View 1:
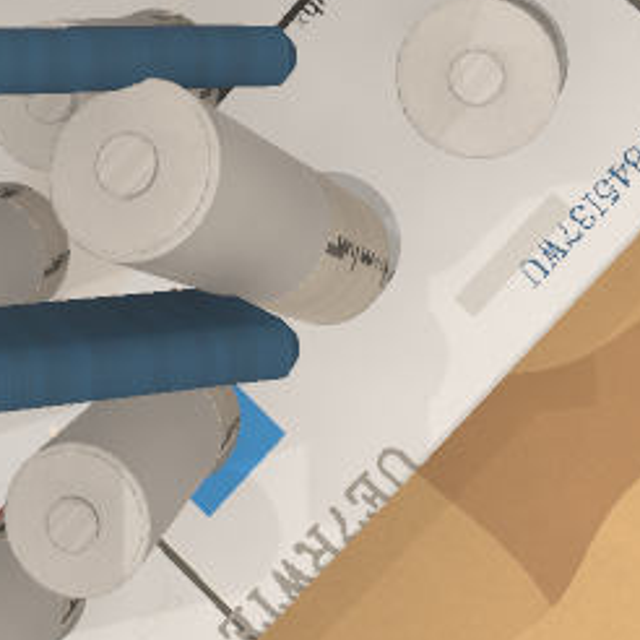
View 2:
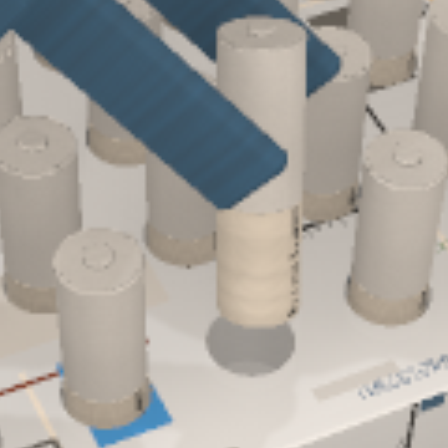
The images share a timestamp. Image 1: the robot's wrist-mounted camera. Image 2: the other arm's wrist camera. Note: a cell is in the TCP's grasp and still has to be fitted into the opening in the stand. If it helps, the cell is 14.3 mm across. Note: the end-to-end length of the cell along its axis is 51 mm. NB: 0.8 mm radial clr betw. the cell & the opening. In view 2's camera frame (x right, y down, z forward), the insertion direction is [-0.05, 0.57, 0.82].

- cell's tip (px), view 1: [326, 256]
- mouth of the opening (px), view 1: [330, 241]
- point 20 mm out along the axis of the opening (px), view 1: [299, 275]
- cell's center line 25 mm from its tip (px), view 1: [245, 219]
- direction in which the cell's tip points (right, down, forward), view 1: [0.35, 0.32, 0.88]
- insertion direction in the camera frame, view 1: [0.22, 0.03, 0.97]
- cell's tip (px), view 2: [258, 307]
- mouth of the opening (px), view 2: [250, 340]
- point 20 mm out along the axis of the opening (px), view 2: [254, 266]
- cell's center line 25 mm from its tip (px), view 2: [259, 176]
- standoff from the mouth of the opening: 10 mm
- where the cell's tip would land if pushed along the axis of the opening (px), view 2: [256, 342]
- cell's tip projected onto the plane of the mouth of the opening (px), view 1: [340, 241]
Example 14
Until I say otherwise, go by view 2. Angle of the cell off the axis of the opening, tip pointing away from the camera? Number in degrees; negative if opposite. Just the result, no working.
-19
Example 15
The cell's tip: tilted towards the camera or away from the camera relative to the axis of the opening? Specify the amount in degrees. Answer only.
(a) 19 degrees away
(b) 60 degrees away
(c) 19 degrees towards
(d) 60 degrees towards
c
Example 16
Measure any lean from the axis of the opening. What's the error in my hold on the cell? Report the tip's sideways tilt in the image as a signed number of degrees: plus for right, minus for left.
2°
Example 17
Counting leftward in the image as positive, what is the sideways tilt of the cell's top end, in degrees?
2°
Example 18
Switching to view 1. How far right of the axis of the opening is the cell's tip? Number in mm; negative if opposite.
1
